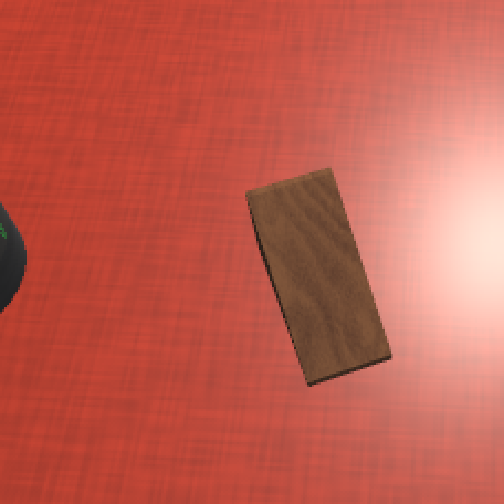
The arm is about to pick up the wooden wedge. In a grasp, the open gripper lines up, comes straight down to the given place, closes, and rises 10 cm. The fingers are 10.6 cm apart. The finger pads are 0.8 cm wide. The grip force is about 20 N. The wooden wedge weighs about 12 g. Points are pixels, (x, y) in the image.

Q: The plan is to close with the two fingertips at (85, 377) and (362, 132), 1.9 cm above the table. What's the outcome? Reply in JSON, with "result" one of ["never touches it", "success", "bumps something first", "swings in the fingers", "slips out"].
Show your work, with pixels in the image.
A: Way in: clear.
The fingers overlap it by 0.8 cm from their tips.
They meet a corner or a slope.
That's too steep for friction to hold.
Answer: {"result": "slips out"}
